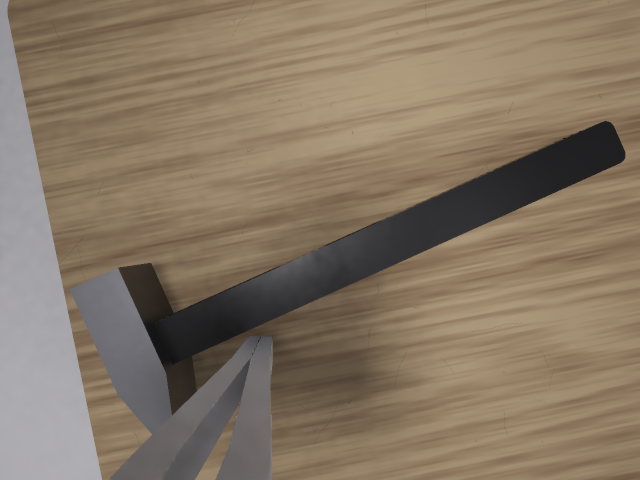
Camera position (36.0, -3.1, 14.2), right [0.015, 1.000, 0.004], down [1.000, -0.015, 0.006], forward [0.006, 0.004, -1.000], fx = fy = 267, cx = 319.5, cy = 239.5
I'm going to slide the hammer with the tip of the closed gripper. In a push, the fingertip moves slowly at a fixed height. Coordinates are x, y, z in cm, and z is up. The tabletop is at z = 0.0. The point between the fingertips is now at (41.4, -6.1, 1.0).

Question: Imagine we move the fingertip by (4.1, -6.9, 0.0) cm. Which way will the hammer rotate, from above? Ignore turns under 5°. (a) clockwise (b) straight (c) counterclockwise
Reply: a

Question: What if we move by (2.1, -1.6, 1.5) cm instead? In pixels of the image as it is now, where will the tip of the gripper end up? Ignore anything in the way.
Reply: (216, 410)
